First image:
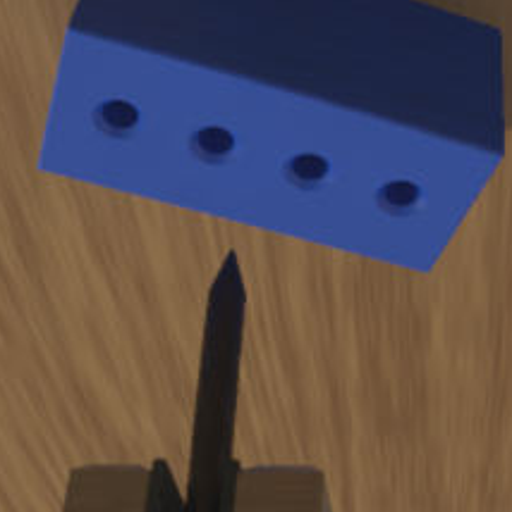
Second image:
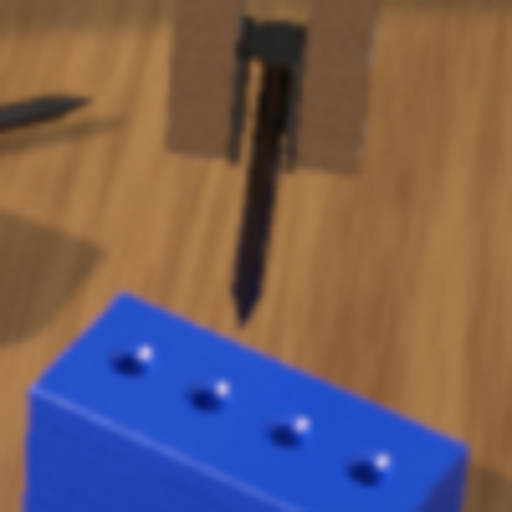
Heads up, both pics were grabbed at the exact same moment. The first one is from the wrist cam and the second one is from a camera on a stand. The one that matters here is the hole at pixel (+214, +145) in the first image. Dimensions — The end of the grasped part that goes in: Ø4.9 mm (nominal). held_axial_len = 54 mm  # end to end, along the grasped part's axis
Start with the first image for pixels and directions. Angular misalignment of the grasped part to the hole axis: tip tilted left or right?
Left

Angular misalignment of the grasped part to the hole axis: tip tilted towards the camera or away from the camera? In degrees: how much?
Away, 1°

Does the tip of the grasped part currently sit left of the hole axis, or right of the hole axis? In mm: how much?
Right, 4.9 mm

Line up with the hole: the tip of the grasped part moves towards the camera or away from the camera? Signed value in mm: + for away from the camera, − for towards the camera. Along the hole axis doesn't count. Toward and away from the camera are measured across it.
-1.5

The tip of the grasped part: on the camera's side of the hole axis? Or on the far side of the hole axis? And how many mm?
Far side, 1.5 mm
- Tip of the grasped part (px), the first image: x=232, y=251
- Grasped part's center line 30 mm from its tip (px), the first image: x=211, y=447
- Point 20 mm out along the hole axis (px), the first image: x=192, y=255
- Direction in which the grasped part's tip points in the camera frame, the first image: [-0.07, -0.80, 0.59]
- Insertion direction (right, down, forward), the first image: [-0.03, -0.81, 0.58]
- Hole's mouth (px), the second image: x=208, y=395
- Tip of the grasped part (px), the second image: x=241, y=328
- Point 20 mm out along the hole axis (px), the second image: x=216, y=296
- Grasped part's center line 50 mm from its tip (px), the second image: x=278, y=64
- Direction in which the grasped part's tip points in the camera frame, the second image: [-0.03, 0.83, 0.55]
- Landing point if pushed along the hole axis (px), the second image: x=234, y=412
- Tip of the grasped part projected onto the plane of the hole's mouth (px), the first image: x=248, y=159
